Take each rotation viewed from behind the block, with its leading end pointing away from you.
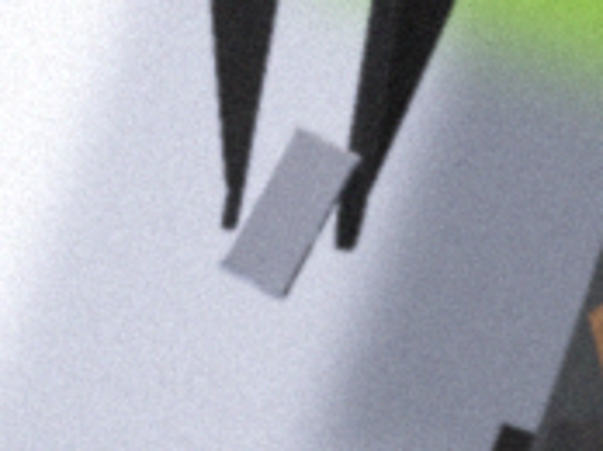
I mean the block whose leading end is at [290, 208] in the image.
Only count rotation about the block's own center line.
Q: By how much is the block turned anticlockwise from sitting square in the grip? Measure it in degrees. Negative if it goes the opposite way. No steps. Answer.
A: 19
